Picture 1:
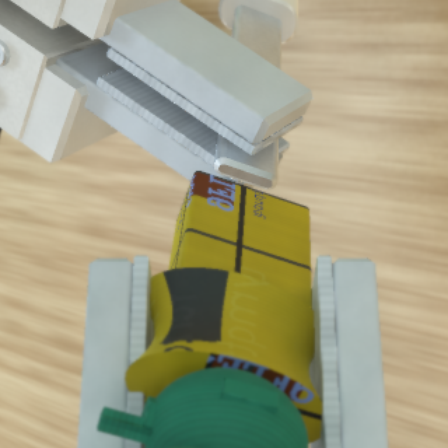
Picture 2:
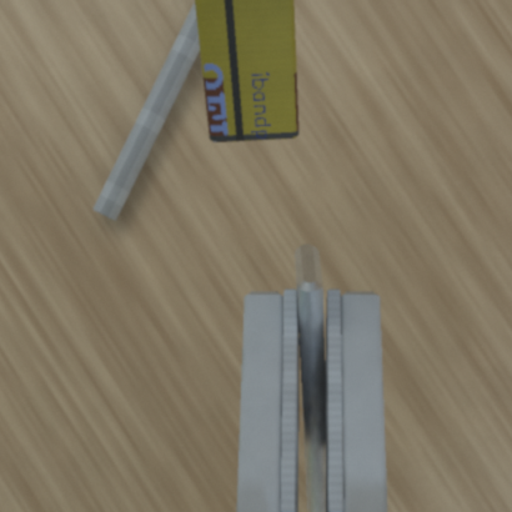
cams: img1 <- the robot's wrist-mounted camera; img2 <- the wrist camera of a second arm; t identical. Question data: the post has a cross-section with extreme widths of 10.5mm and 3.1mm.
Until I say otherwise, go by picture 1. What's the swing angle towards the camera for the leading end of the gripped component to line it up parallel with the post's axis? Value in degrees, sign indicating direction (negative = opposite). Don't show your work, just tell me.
-0.3
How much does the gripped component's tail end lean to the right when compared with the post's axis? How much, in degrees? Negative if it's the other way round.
0.3
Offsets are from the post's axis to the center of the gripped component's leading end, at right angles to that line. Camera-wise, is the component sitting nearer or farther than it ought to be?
nearer
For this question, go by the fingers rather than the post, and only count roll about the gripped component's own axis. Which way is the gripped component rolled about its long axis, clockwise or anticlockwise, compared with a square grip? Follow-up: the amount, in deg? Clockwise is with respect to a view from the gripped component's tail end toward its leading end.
clockwise, 19.4°
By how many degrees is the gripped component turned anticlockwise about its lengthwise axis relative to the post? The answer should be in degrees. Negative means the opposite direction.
0.0
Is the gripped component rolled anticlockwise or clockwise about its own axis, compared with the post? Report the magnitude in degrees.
0.0°
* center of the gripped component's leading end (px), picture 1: [242, 214]
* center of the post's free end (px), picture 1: [245, 176]
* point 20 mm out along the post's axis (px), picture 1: [240, 245]
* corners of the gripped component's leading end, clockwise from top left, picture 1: [195, 167], [311, 206], [286, 258], [175, 222]
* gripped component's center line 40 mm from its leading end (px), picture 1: [228, 412]
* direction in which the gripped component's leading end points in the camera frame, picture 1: [0.02, -0.63, 0.78]
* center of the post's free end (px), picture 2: [308, 262]
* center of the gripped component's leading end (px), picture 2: [253, 108]
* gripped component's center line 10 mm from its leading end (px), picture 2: [246, 13]
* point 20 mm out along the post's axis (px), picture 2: [302, 108]
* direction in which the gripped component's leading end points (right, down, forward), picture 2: [0.03, 0.77, 0.64]
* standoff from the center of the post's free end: 20.9 mm
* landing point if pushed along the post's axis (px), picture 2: [266, 271]
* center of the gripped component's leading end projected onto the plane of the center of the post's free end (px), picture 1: [248, 144]
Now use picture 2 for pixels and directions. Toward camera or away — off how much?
1.5 mm toward the camera.
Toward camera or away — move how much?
1.5 mm away from the camera.
